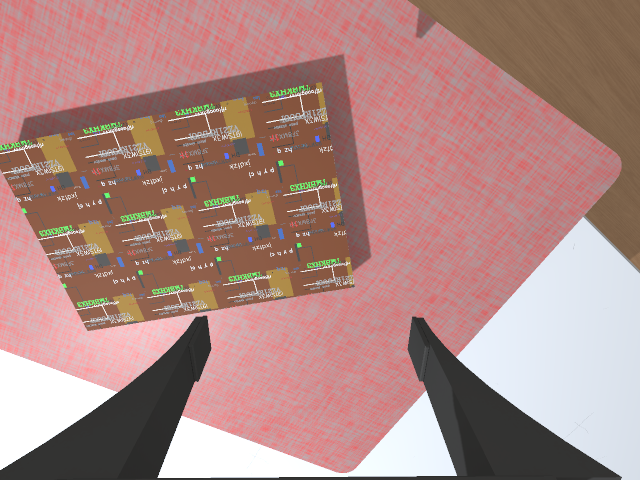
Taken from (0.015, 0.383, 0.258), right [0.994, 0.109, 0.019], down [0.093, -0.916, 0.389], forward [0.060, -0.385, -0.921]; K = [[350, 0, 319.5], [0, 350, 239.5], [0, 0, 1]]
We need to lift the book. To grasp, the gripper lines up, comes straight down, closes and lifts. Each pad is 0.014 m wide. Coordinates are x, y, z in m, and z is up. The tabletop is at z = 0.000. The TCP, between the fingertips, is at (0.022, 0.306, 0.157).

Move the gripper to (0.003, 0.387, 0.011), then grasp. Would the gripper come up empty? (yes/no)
yes
